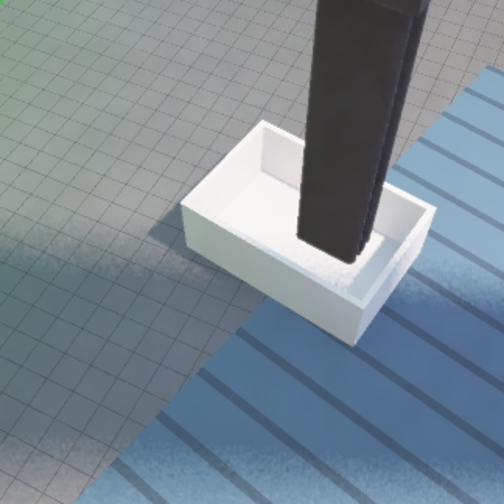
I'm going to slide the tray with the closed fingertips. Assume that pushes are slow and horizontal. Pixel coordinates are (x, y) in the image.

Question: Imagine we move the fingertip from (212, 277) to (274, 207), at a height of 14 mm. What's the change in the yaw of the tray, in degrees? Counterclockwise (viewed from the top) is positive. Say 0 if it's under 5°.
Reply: -32
